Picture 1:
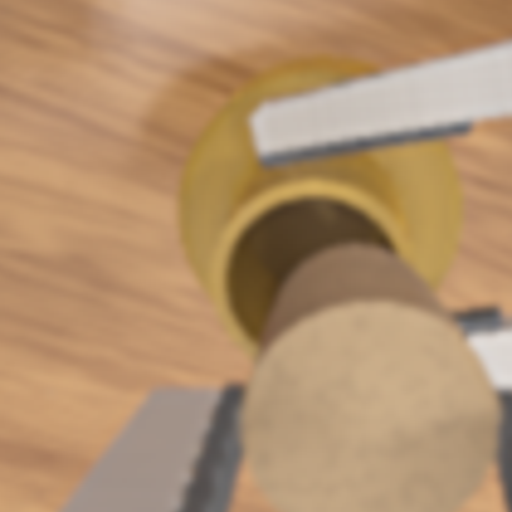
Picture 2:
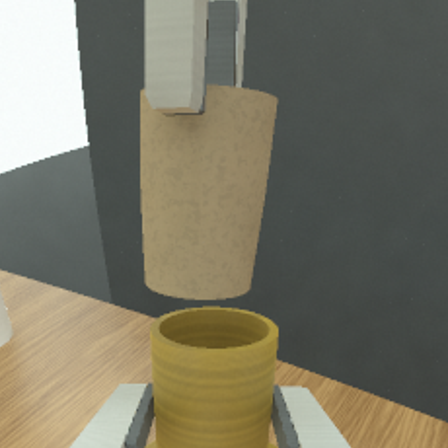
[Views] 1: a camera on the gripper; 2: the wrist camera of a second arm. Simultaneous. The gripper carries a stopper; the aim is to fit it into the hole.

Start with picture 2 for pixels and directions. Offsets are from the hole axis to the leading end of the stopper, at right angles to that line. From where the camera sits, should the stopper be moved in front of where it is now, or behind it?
behind
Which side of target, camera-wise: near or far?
Near.
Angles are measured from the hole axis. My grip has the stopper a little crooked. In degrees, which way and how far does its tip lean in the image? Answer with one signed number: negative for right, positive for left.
3°
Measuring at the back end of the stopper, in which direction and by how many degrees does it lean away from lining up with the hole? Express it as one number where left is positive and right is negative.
-3°
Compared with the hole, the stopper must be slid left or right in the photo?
Right
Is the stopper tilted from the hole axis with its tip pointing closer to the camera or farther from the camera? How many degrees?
2° farther
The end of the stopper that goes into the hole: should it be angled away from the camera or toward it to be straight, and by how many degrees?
Toward the camera, 2°
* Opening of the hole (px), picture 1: [313, 282]
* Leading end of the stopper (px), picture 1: [355, 325]
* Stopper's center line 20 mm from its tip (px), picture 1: [363, 376]
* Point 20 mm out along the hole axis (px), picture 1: [309, 332]
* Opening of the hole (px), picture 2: [214, 326]
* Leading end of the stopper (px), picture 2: [197, 282]
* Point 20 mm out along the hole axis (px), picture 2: [216, 231]
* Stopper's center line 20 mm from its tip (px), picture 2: [203, 177]
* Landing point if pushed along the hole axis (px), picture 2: [197, 334]
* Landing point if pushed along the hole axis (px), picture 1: [354, 300]
